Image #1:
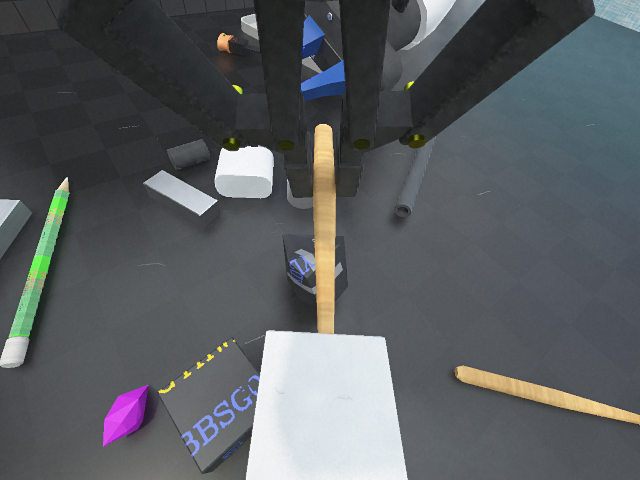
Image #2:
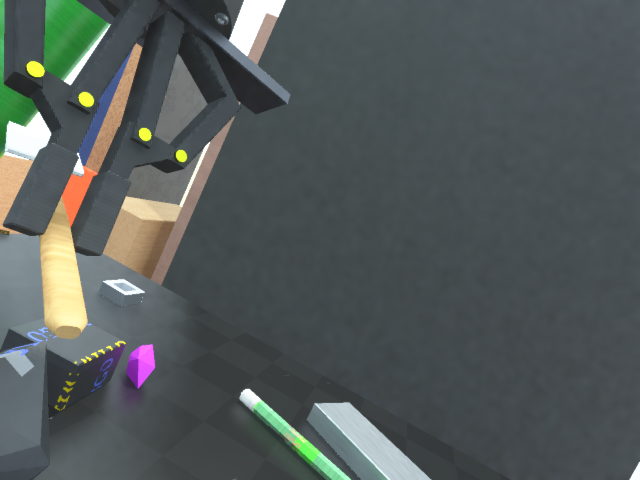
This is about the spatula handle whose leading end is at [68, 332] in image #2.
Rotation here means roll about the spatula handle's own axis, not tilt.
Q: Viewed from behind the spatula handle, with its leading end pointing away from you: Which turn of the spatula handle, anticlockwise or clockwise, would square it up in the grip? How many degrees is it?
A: 8° anticlockwise
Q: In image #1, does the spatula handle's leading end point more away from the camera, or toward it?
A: Away
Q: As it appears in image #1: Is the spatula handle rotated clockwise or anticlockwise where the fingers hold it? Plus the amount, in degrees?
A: 8° clockwise
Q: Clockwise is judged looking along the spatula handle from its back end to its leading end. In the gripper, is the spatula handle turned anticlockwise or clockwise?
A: Clockwise
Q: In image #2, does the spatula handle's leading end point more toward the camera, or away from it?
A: Toward
